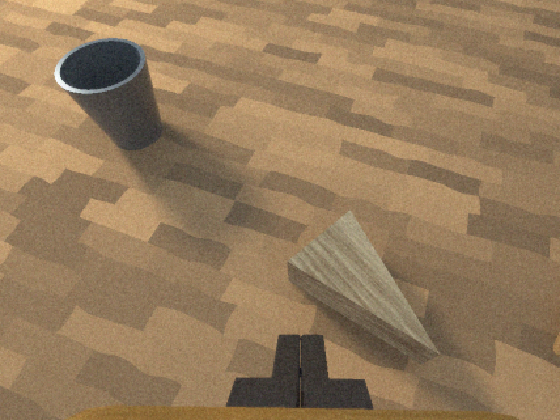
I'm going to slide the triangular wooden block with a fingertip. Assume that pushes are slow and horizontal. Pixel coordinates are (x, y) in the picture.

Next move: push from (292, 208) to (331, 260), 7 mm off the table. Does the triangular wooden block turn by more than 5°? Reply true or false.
false

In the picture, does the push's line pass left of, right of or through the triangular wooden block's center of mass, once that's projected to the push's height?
Through it

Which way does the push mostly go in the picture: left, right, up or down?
down
